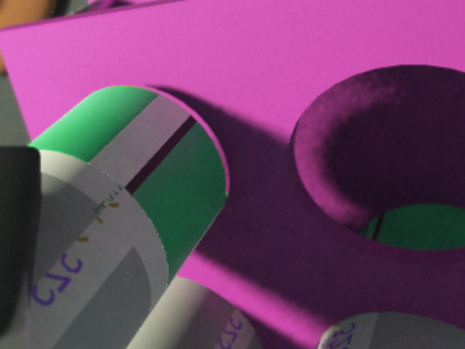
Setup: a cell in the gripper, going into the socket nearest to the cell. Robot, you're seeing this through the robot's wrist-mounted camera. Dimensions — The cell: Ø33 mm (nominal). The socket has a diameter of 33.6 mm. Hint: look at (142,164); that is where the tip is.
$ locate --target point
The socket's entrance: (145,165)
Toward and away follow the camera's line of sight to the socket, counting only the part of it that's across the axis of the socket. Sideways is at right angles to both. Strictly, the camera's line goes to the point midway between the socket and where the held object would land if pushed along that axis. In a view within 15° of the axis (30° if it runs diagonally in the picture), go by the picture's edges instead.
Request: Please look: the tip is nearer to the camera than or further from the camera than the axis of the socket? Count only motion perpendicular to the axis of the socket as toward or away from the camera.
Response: Nearer
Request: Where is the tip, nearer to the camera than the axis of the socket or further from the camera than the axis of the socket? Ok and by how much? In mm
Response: Nearer, 2.2 mm
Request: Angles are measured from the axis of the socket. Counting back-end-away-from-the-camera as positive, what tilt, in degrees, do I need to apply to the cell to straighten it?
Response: -3 degrees
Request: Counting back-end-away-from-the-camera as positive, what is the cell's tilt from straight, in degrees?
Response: 3 degrees
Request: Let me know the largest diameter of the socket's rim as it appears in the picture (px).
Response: 174 px
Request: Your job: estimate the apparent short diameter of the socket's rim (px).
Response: 131 px
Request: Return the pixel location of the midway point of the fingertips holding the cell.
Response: (18,291)
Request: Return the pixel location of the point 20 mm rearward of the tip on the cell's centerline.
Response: (85,227)
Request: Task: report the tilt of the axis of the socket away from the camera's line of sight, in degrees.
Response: 42°
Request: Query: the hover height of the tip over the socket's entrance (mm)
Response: 2.8 mm
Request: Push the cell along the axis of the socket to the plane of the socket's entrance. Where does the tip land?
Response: (149,157)
